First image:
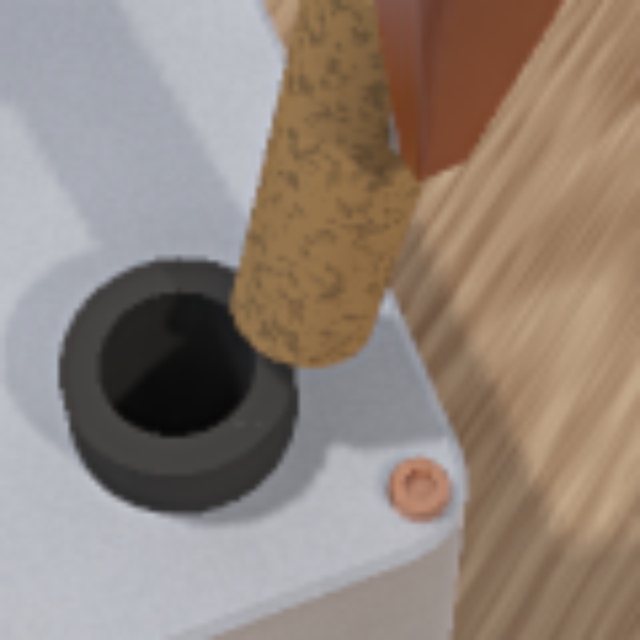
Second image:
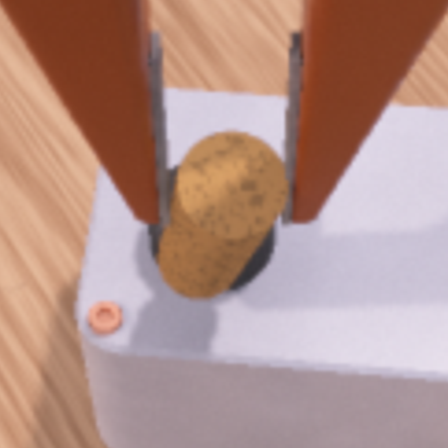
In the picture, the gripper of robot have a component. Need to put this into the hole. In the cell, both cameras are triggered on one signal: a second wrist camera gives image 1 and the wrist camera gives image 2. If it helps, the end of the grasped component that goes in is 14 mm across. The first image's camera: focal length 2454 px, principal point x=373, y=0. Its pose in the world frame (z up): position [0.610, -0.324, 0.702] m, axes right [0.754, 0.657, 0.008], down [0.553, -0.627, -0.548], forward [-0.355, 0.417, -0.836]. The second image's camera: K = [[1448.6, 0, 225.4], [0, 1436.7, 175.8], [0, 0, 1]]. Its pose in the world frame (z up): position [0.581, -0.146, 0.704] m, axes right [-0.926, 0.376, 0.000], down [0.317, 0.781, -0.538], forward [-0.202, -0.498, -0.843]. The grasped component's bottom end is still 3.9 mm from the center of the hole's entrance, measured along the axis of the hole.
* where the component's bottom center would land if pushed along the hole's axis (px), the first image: x=303, y=328
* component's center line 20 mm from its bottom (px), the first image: x=345, y=162
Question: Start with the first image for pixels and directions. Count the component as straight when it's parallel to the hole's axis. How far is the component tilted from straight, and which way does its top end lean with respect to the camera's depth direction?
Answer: 12 degrees, top end away from the camera
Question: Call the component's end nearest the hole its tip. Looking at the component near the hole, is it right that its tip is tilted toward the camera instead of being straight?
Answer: Yes
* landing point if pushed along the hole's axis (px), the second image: x=199, y=271
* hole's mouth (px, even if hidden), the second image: x=211, y=209
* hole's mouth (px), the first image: x=177, y=363
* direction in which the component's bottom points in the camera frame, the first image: [-0.20, 0.71, 0.67]
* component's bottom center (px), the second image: x=198, y=259
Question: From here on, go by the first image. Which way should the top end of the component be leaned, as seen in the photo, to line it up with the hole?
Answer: Left
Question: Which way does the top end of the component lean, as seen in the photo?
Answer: Right
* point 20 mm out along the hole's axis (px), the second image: x=210, y=143
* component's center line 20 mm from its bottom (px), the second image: x=212, y=229
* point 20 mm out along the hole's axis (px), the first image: x=163, y=263
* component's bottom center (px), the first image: x=303, y=309
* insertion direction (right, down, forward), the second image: [0.00, 0.54, 0.84]
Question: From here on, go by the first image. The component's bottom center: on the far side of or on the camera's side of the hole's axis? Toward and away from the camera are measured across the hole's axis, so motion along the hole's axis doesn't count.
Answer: far side
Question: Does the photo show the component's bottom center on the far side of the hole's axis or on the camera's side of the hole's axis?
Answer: far side
